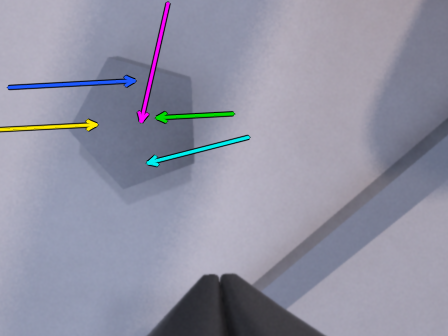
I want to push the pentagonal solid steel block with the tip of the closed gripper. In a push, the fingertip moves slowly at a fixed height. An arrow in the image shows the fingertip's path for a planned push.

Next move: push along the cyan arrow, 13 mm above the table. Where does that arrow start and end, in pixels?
From [248, 137] to [148, 162]

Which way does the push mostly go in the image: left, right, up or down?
left

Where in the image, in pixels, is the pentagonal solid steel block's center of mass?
[140, 121]

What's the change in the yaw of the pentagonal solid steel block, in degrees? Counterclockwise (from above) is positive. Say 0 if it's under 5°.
-47
